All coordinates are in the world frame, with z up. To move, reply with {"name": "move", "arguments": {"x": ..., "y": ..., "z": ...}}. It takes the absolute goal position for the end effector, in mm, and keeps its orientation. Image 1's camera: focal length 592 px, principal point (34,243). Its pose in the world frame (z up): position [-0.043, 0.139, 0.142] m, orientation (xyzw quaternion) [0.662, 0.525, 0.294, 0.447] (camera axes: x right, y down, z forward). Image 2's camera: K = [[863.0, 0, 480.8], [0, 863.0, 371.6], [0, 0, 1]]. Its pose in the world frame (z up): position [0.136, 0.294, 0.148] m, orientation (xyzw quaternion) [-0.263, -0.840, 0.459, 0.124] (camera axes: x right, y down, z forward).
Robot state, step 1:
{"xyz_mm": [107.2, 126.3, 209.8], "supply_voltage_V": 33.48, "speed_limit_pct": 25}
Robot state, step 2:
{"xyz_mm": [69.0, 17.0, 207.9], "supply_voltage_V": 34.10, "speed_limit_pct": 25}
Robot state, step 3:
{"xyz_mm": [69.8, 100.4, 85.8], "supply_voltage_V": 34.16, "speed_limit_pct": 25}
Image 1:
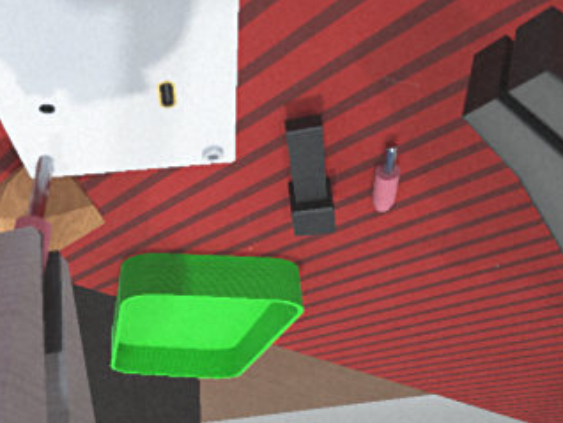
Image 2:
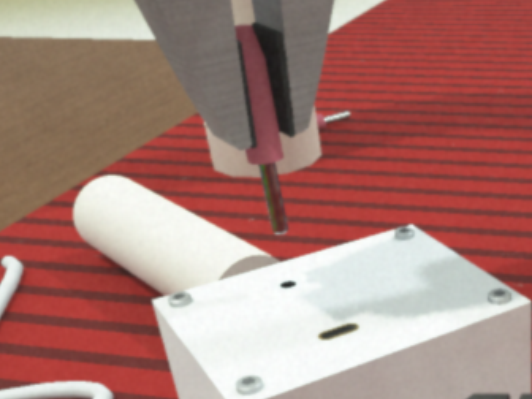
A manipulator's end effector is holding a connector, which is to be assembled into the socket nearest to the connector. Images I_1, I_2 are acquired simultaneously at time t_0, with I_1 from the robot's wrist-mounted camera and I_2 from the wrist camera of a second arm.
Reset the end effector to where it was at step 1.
{"name": "move", "arguments": {"x": 107.2, "y": 126.3, "z": 209.8}}

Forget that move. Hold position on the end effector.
{"name": "move", "arguments": {"x": 69.8, "y": 100.4, "z": 85.8}}

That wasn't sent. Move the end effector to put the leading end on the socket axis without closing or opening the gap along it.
{"name": "move", "arguments": {"x": 70.0, "y": 99.4, "z": 85.8}}
